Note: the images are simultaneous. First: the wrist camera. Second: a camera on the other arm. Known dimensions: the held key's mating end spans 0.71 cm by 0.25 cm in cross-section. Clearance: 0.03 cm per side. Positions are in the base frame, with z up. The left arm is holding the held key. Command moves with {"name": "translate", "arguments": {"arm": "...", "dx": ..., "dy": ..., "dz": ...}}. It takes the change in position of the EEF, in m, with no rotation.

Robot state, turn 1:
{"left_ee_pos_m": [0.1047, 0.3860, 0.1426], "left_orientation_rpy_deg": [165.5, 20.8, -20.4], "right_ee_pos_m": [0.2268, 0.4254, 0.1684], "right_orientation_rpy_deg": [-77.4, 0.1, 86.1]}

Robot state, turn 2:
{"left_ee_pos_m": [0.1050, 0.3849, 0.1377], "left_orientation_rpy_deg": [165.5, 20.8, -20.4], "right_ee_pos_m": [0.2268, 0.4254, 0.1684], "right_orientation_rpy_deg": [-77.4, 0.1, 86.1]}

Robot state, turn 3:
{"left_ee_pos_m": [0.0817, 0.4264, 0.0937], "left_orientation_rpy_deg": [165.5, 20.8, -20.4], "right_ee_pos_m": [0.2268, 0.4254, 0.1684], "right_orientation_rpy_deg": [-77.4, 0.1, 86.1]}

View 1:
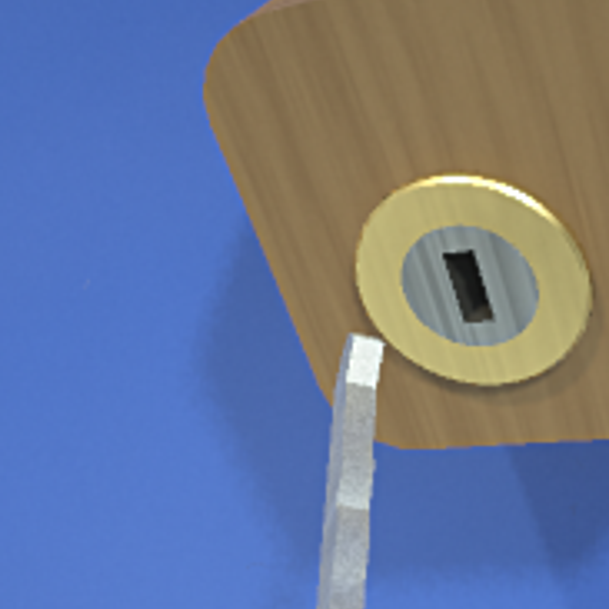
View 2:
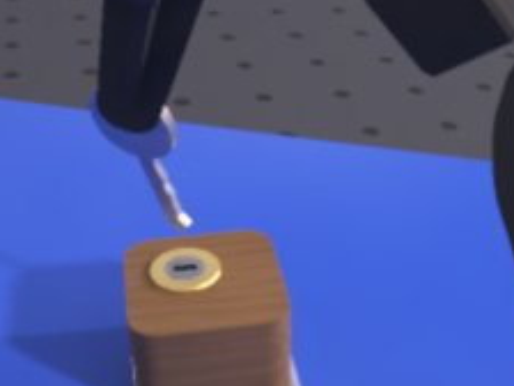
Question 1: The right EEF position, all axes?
[0.2268, 0.4254, 0.1684]
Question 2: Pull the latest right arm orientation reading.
[-77.4, 0.1, 86.1]
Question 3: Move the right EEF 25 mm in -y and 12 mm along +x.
{"name": "translate", "arguments": {"arm": "right", "dx": 0.0120, "dy": -0.0250, "dz": 0.0000}}
